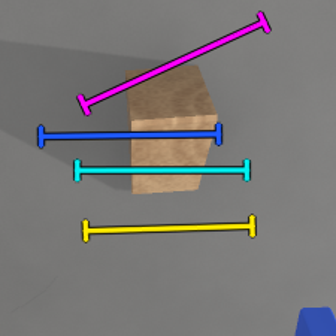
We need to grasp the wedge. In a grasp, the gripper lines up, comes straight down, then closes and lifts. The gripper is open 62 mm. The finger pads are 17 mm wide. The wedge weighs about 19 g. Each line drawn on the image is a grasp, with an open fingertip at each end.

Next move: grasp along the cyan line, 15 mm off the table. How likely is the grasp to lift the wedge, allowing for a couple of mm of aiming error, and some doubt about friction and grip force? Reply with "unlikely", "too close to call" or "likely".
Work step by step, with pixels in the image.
Open fingertips: (77, 170) and (246, 170)
Way in: clear.
The fingers overlap it by 10 mm from their tips.
Width at the pads: 26 mm
Once gripped, the pads press on it head-on.
Weight: about 19 g
Center of mass: (166, 130), 12 mm horizontally from the middle of where it's gripped
The pads can hold that.
Answer: likely
